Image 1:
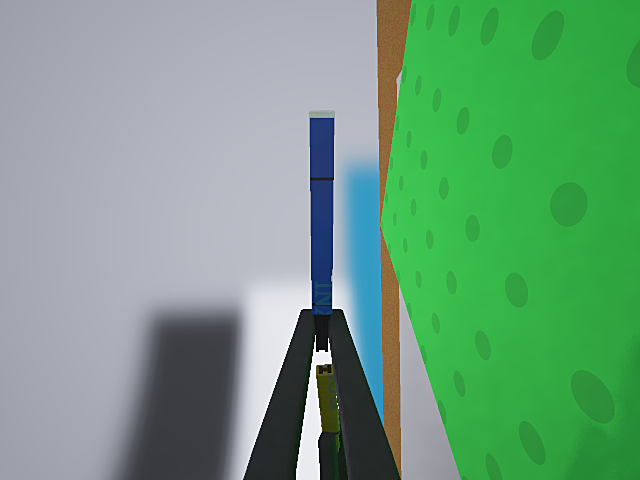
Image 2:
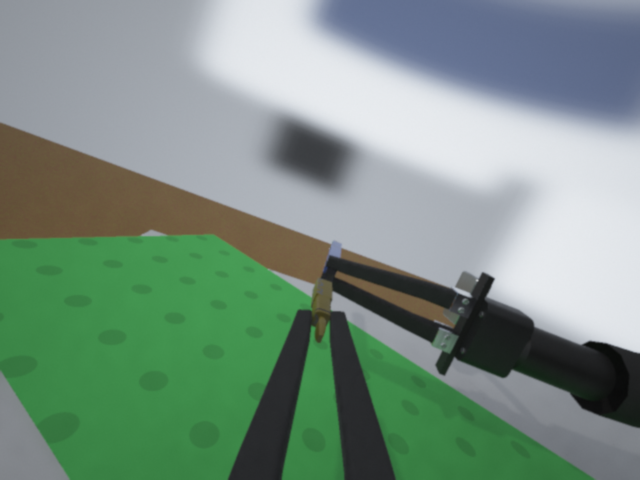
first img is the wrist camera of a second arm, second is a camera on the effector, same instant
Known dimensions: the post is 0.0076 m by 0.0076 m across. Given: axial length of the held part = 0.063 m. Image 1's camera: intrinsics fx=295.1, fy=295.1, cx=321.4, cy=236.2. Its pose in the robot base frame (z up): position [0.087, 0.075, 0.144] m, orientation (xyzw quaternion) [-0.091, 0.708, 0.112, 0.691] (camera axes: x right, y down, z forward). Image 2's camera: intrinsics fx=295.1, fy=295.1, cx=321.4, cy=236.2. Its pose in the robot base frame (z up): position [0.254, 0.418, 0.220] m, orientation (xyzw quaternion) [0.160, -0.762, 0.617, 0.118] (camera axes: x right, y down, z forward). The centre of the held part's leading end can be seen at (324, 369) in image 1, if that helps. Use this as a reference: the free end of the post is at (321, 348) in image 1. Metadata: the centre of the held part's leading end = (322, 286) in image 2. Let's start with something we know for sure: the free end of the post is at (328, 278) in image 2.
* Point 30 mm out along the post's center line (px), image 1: (321, 388)
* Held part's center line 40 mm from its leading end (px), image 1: (330, 423)
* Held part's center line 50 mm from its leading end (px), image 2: (320, 324)
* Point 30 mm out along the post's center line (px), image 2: (325, 291)
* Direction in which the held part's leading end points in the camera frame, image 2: [0.02, -0.28, 0.96]
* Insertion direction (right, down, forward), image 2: [0.09, -0.16, 0.98]
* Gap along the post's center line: 18.3 mm
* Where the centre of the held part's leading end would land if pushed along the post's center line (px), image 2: (324, 279)
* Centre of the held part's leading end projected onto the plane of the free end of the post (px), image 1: (325, 344)
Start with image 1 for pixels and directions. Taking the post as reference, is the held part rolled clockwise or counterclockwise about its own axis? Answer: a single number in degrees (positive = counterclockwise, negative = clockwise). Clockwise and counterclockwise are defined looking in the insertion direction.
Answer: -1
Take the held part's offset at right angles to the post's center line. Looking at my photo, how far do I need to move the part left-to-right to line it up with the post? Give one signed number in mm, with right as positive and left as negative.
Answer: -1.9 mm
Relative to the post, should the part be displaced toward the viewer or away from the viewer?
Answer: Toward the viewer
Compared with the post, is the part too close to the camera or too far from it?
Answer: Too far
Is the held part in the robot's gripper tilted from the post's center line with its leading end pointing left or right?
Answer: Left
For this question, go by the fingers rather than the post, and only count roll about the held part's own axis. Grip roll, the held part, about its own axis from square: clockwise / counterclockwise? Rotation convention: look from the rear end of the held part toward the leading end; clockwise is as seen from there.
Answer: Clockwise
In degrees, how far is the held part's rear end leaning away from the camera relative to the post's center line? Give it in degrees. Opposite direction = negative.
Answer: -6
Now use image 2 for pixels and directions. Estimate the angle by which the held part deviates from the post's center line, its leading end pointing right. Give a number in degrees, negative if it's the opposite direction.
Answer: -5
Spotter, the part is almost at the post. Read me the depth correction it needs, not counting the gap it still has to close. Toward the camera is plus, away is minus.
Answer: +1.5 mm
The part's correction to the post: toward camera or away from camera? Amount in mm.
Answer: Toward camera, 1.5 mm.
